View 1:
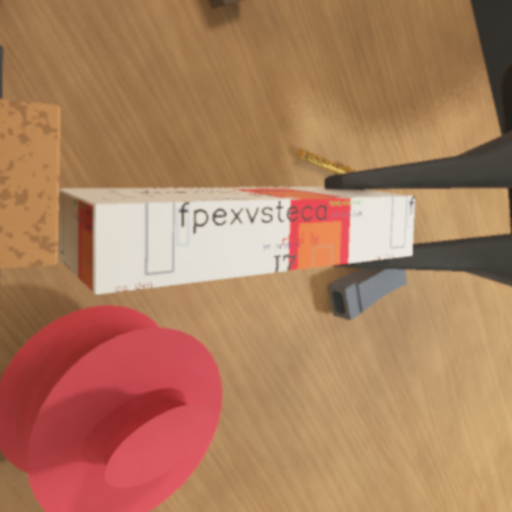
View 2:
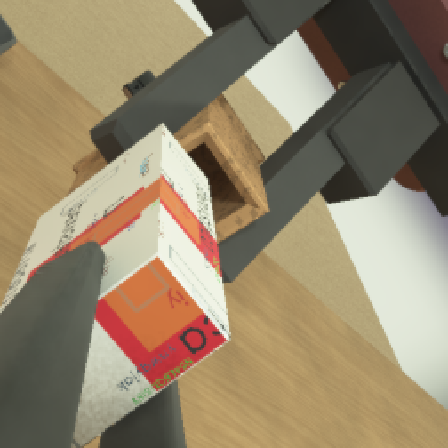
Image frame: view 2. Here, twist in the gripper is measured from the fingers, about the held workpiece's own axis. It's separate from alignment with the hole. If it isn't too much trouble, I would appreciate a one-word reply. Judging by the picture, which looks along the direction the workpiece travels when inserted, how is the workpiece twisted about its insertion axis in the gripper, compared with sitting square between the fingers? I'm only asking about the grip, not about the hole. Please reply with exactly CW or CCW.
CCW

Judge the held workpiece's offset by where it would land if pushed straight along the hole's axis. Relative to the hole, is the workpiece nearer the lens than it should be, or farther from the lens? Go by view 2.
Nearer

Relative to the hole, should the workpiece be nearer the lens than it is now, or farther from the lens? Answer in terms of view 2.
Farther

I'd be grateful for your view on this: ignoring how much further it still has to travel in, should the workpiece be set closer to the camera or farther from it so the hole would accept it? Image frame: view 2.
farther

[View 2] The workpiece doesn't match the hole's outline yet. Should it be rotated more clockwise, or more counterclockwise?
It should be rotated more clockwise.

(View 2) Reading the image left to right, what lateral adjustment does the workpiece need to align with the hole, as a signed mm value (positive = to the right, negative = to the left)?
+8.4 mm

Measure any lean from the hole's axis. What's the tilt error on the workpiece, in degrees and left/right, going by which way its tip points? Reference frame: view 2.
2° left

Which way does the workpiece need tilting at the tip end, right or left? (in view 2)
Right

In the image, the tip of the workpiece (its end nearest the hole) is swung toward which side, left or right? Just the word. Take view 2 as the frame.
left
